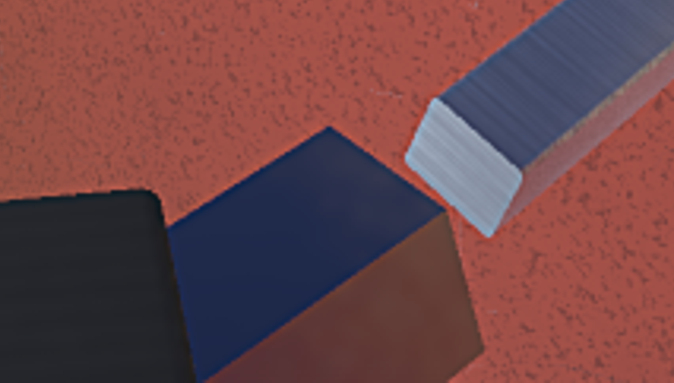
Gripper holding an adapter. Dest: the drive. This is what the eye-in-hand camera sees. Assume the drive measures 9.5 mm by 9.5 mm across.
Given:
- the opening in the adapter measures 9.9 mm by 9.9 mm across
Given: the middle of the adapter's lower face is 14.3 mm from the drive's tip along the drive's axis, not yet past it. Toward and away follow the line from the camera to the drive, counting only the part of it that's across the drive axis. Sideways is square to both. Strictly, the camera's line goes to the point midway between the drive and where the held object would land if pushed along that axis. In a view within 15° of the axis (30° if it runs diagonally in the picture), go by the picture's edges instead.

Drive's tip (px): (461,167)
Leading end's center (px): (368,257)
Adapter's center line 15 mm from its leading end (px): (244,345)
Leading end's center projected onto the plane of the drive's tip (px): (475,169)
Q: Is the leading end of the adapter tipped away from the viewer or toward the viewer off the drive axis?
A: Away
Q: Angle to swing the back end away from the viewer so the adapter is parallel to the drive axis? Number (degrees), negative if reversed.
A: +5.2
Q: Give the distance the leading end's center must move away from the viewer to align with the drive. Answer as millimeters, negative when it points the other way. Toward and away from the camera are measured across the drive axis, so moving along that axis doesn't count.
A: +1
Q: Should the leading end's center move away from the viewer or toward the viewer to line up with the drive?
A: Away
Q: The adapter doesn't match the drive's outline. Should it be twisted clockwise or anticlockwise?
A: clockwise
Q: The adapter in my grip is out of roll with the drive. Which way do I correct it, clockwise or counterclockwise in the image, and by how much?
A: Clockwise, by 12.0°.
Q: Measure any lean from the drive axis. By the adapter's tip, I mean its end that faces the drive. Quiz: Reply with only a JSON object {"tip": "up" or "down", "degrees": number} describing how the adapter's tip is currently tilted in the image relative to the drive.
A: {"tip": "down", "degrees": 2.8}
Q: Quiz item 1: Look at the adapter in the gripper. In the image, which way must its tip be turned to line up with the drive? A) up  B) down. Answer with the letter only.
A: A
